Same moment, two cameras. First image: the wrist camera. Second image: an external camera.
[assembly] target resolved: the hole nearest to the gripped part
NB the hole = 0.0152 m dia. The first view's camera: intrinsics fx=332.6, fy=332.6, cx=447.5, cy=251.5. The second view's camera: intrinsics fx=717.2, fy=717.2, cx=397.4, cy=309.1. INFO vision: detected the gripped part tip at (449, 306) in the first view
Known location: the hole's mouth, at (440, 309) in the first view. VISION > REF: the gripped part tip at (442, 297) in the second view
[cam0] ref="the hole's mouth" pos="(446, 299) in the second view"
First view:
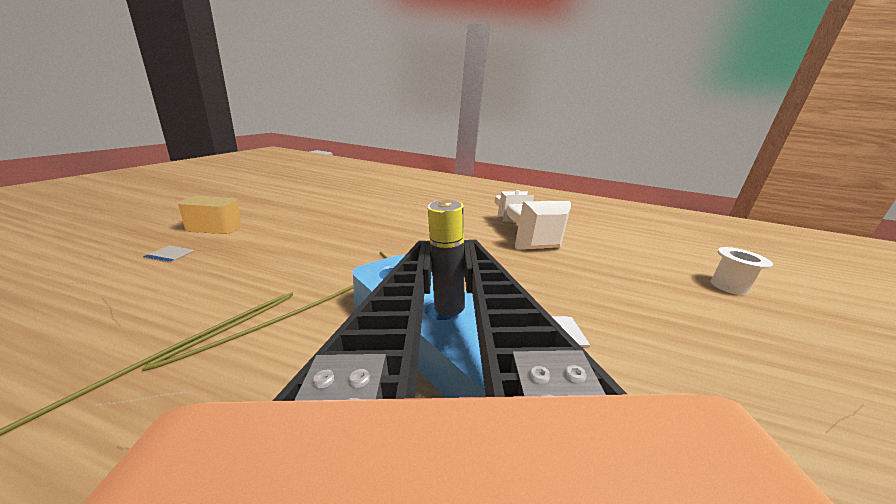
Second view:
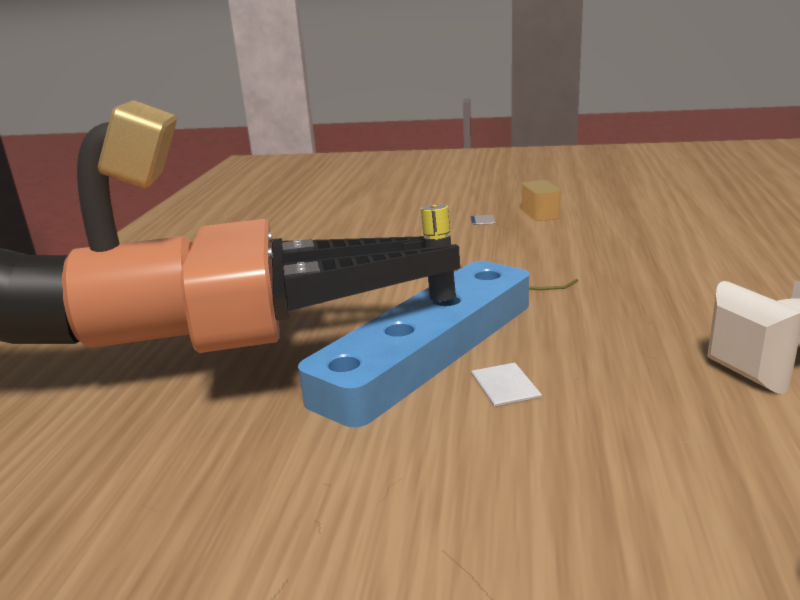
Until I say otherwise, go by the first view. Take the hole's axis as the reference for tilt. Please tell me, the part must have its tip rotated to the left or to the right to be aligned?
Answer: To the left.
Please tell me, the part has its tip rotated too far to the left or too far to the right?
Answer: Too far to the right.
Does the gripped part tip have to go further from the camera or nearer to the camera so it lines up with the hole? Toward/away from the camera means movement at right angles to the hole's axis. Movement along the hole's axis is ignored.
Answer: Further
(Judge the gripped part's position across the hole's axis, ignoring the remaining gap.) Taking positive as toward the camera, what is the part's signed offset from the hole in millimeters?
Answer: +3 mm
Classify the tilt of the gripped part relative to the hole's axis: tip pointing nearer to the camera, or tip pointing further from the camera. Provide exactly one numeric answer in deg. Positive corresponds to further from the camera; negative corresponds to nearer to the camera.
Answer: 2
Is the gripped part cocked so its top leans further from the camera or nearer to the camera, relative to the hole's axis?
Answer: Nearer
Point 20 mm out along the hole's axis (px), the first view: (443, 272)
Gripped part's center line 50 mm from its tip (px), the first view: (445, 205)
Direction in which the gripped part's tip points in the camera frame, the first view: [0.04, 0.89, 0.46]
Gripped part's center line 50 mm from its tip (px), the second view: (434, 206)
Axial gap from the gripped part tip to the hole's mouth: 4 mm
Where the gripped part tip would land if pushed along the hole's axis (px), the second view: (443, 303)
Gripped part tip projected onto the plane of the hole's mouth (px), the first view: (449, 313)
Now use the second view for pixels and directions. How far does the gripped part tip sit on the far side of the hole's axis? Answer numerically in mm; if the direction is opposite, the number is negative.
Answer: -4
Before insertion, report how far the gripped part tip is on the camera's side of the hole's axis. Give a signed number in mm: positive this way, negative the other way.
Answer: 4
